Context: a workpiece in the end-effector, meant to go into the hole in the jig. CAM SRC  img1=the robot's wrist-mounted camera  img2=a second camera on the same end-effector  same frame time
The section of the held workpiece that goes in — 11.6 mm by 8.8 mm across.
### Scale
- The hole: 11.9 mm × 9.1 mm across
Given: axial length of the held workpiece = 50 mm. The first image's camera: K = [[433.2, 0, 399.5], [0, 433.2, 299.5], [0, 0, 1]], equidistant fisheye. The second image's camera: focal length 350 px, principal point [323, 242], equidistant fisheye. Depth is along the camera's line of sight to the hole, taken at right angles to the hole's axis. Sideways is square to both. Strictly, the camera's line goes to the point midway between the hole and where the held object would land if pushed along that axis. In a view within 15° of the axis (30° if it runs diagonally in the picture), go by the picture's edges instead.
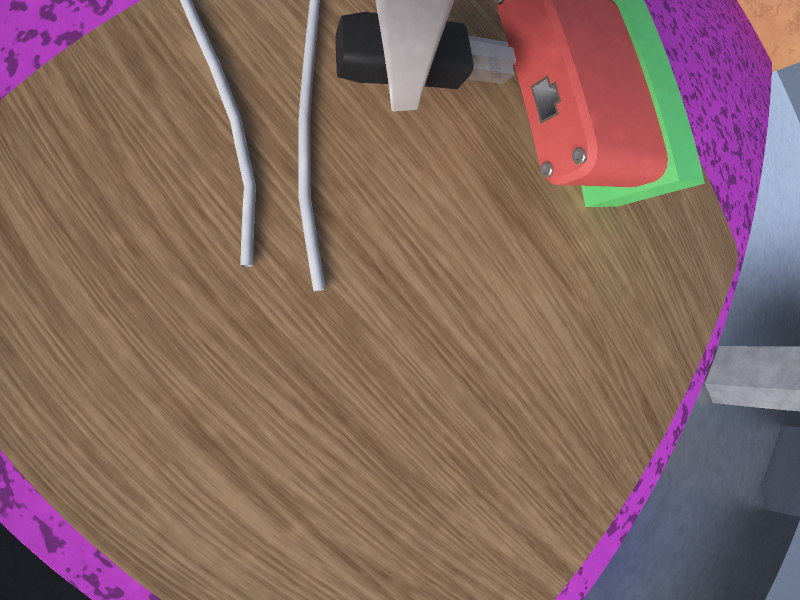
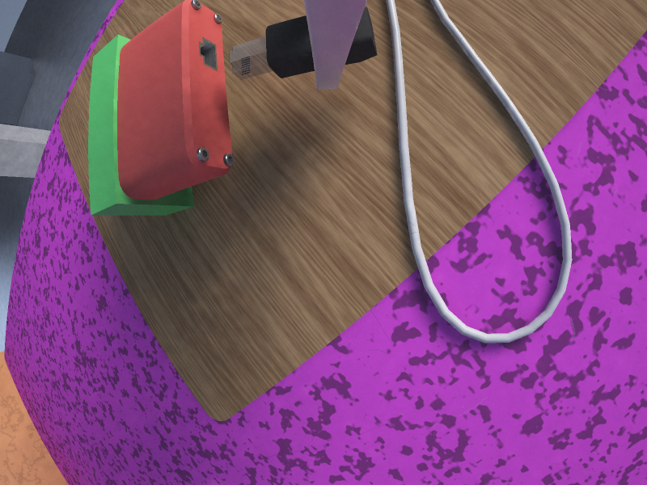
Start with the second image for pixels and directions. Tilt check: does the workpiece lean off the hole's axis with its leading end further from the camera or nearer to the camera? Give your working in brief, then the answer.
Leading end at [236, 63]
30 mm back along its center line: [314, 42]
If it were straight, that would be at [309, 31]
The difference has a component of 1.4 px further from the camera
At about 0.83 px/mm, that's 1.4 / 0.83 = 1.7 mm
Its tail end leans asin(1.7 / 30) = 3° that way, so its leading end points nearer to the camera
=> nearer

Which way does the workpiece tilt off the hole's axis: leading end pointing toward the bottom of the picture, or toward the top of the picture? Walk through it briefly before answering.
Leading end at [236, 63]
30 mm back along its center line: [314, 42]
If it were straight, that would be at [309, 31]
The difference has a component of 11.8 px toward the bottom of the picture
At about 2.83 px/mm, that's 11.8 / 2.83 = 4.2 mm
Its tail end leans asin(4.2 / 30) = 8° that way, so its leading end points toward the top of the picture
=> up
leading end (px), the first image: [506, 63]
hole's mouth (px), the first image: [544, 99]
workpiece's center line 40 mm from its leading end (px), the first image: [376, 48]
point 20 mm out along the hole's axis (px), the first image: [493, 91]
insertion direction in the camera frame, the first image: [0.90, -0.15, 0.40]
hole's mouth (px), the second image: [209, 53]
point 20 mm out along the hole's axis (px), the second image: [251, 32]
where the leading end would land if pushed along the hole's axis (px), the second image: [210, 76]
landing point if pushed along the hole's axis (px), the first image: [536, 69]

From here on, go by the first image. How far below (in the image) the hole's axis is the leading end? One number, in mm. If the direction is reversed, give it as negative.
-9.2

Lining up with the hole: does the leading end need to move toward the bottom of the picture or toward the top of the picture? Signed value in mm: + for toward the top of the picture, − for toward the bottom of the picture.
-9.2
